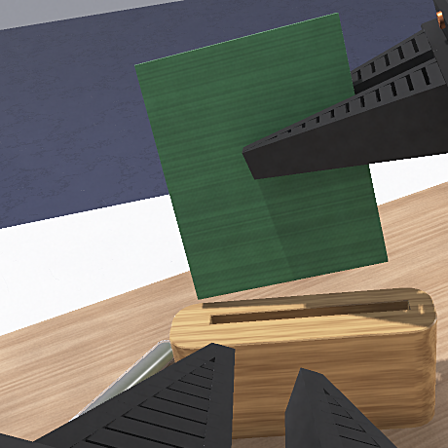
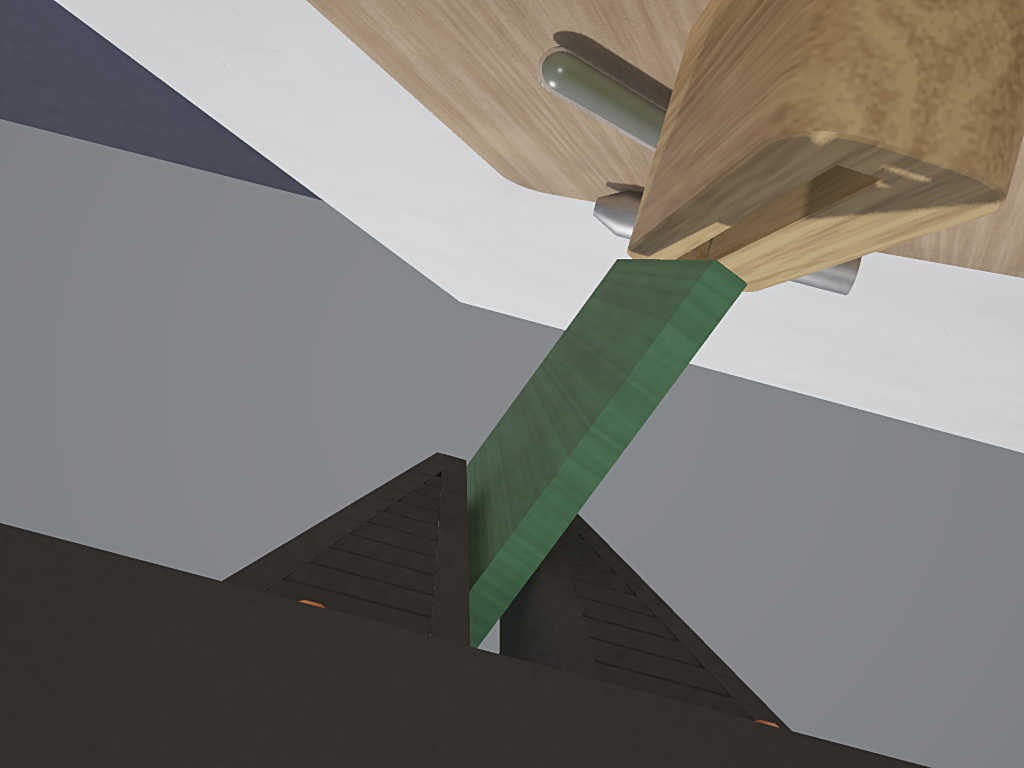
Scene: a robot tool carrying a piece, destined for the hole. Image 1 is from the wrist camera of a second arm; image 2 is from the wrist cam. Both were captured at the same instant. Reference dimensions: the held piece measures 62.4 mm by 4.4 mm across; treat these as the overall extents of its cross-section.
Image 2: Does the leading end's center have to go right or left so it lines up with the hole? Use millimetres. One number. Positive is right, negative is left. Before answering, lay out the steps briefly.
Leading end at [667, 267], hole at [752, 231]
Gap along the axis ≈ 7.0 mm
Pushed straight in, it lands at [681, 218]
Its miss has a component of 72.4 px left
Scale that way ≈ 7.57 px/mm
Offset = 72.4 / 7.57 = 9.6 mm
Final answer: +9.6
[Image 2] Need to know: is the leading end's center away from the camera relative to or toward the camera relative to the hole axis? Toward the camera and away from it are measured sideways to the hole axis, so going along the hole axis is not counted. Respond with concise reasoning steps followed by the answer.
Image 2: leading end at [667, 267], hole at [752, 231]
Image 1: leading end at [291, 279], hole at [308, 312]
Let g be the gap along the axis, d the offset away from image 2's camera, and s the offset to the right in image 2
s ≈ -9.6 mm
In image 2 it looks 7.4 mm out along the axis: 0.97 g + 0.25 d + 0.01 s = 7.4
In image 1 it looks -4.3 mm across the axis (right is positive): -0.98 d + 0.19 s = -4.3
Solving: g = 7.1 mm, d = 2.5 mm
Final answer: away
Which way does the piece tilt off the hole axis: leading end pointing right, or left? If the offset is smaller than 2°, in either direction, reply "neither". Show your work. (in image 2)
Leading end at [667, 267]
30 mm back along its center line: [537, 444]
If it were straight, that would be at [606, 480]
The difference has a component of 77.1 px left
At about 7.32 px/mm, that's 77.1 / 7.32 = 10.5 mm
Its rear end leans asin(10.5 / 30) = 20° that way, so its leading end points right
Final answer: right
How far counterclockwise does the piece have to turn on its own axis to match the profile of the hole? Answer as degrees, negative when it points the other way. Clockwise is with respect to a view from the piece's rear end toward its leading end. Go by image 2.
+2
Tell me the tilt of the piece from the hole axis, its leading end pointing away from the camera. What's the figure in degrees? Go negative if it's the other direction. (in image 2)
-4
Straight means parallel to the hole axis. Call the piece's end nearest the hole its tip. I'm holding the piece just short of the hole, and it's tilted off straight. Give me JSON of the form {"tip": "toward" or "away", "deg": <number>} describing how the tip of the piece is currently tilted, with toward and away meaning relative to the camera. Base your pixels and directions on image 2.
{"tip": "toward", "deg": 4}
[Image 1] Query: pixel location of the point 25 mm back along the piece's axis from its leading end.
[273, 203]
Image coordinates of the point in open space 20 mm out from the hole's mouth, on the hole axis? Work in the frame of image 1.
[303, 258]
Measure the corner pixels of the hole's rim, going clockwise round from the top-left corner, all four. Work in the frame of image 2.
[675, 260], [838, 166], [883, 180], [702, 269]
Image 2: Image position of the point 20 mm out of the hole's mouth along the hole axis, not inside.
[711, 376]
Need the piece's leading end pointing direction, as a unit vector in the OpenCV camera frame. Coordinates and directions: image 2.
[0.59, -0.81, -0.08]
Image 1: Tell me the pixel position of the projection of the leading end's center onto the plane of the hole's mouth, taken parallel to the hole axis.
[293, 297]
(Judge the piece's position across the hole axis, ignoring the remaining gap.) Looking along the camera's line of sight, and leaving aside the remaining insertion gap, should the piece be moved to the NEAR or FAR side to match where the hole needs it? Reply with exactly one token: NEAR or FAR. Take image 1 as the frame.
NEAR
